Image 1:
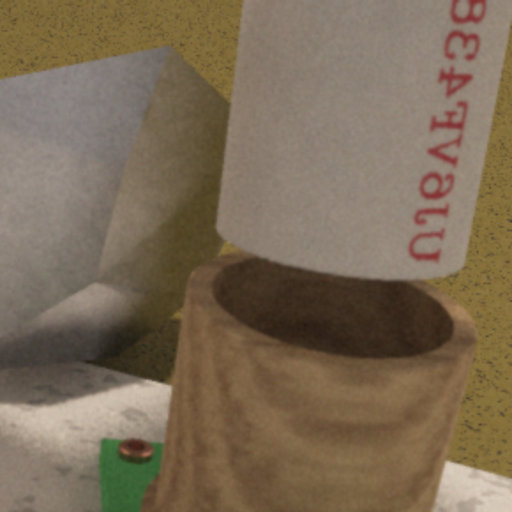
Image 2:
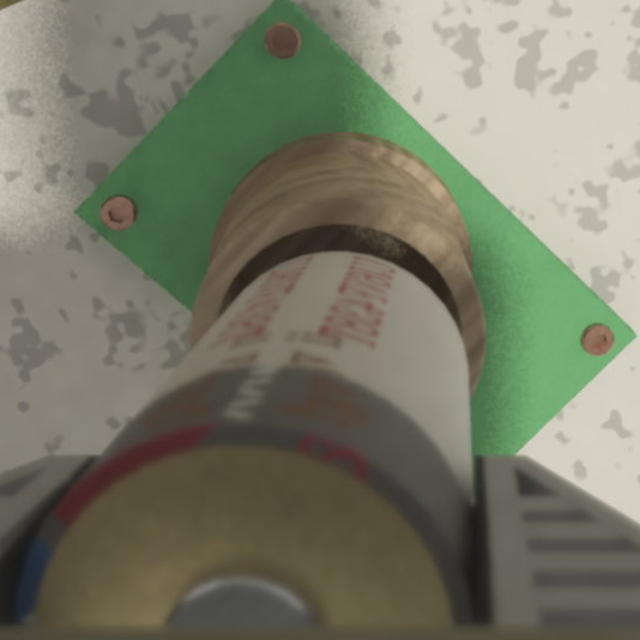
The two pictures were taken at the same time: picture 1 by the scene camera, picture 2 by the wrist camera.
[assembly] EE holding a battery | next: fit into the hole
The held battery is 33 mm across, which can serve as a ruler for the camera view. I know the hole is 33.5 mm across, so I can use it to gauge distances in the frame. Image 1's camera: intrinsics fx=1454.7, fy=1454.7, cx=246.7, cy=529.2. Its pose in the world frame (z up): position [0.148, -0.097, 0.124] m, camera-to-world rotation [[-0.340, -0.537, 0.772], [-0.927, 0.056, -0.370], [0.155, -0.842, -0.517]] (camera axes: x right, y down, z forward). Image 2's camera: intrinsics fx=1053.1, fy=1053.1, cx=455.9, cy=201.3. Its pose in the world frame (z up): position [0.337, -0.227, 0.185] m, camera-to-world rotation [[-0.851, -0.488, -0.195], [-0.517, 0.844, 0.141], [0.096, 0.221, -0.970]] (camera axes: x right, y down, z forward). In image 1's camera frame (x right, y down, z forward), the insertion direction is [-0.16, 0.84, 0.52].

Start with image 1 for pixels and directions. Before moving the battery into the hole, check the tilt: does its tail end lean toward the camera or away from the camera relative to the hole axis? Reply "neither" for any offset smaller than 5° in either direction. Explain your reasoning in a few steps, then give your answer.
Tip at (339, 245)
20 mm back along its center line: (364, 90)
If it were straight, that would be at (369, 95)
The difference has a component of 4.6 px away from the camera
At about 2.0 px/mm, that's 4.6 / 2.0 = 2.3 mm
Its tail end leans asin(2.3 / 20) = 7° that way, so its tip points toward the camera
Answer: Away

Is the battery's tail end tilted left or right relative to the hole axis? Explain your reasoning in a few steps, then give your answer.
Tip at (339, 245)
20 mm back along its center line: (364, 90)
If it were straight, that would be at (369, 95)
The difference has a component of 6.6 px left
At about 7.96 px/mm, that's 6.6 / 7.96 = 0.8 mm
Its tail end leans asin(0.8 / 20) = 2° that way, so its tip points right
Answer: Left

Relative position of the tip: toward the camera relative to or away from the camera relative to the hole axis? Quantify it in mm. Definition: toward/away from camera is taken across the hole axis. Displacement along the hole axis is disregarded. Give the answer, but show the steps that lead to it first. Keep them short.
Image 1: tip at (339, 245), hole at (333, 304)
Image 2: tip at (339, 377), hole at (339, 343)
Let g be the gap along the axis, d the offset away from image 1's camera, and s the offset to the right in image 1
s ≈ -0.7 mm
In image 1 it looks 7.6 mm out along the axis: 0.93 g + 0.37 d = 7.6
In image 2 it looks 4.3 mm out along the axis: 0.35 g - 0.77 d - 0.53 s = 4.3
Solving: g = 8.6 mm, d = -1.2 mm
Answer: Toward, 1.2 mm
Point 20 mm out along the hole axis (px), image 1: (362, 160)
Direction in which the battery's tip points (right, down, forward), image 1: [-0.13, 0.90, 0.41]
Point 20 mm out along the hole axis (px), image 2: (337, 403)
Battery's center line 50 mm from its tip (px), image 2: (271, 570)
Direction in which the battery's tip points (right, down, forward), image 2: [0.00, -0.15, 0.99]
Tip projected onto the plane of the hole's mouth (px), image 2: (340, 353)
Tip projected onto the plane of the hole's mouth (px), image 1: (327, 306)
